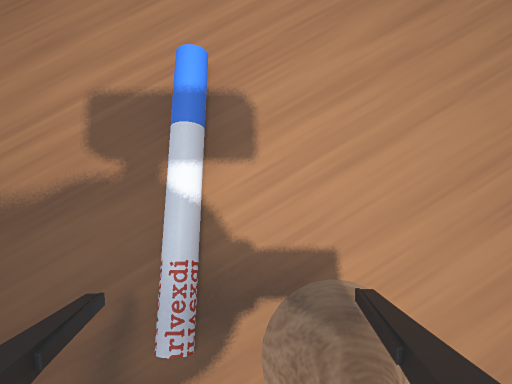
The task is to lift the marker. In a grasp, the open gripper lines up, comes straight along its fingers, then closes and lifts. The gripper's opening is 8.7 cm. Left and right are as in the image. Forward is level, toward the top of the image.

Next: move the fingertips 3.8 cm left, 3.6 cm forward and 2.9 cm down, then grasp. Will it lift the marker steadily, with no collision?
Yes.

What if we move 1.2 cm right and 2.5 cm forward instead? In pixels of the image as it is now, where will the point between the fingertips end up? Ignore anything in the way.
(263, 223)

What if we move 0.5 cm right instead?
(243, 296)

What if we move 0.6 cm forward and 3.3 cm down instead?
(236, 275)
